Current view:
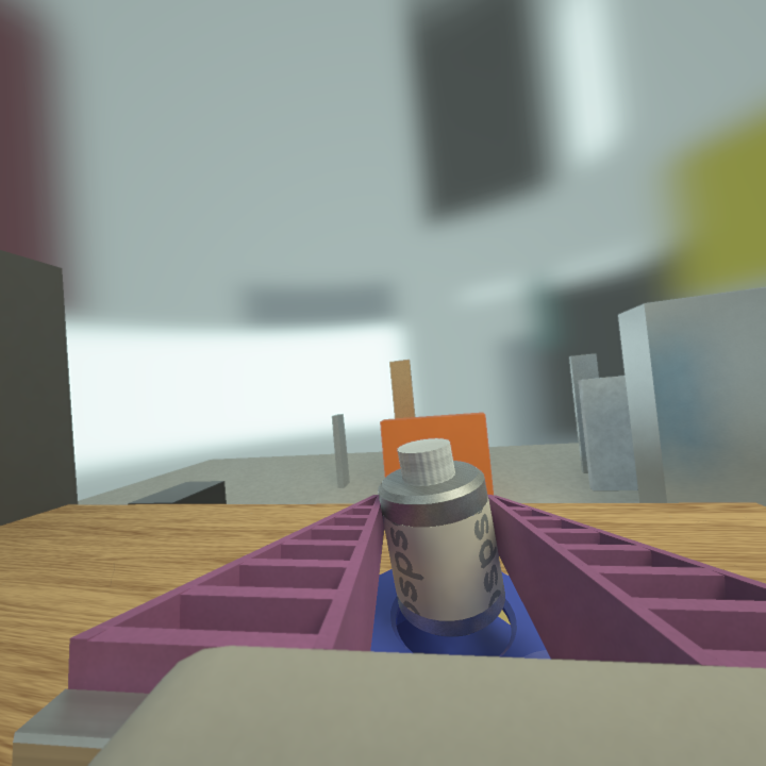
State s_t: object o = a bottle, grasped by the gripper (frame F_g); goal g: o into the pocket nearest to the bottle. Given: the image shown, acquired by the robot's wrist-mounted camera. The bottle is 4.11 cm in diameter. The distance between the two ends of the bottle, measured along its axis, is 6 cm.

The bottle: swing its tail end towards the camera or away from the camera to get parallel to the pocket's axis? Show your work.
Bottom at (450,595)
50 mm back along its center line: (427,469)
If it were straight, that would be at (437,466)
The difference has a component of 1.6 px towards the camera
At about 0.7 px/mm, that's 1.6 / 0.7 = 2.3 mm
Its tail end leans asin(2.3 / 50) = 3° that way, so its bottom points away from the camera
=> Away
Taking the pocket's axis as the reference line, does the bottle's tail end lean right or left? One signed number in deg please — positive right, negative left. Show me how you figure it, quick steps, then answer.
Bottom at (450,595)
50 mm back along its center line: (427,469)
If it were straight, that would be at (437,466)
The difference has a component of 10.3 px left
At about 2.57 px/mm, that's 10.3 / 2.57 = 4.0 mm
Its tail end leans asin(4.0 / 50) = 5° that way, so its bottom points right
=> -5
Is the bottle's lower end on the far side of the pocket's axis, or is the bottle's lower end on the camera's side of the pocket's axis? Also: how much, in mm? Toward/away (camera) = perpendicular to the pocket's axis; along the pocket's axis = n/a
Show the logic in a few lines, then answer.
Bottom at (450,595), pocket at (450,611)
Gap along the axis ≈ 6.1 mm
Pushed straight in, it lands at (451,610)
Its miss has a component of 0.7 px away from the camera
Scale that way ≈ 1.94 px/mm
Offset = 0.7 / 1.94 = 0.4 mm
=> Far side, 0.4 mm
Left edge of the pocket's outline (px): (395,610)
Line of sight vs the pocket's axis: 53°
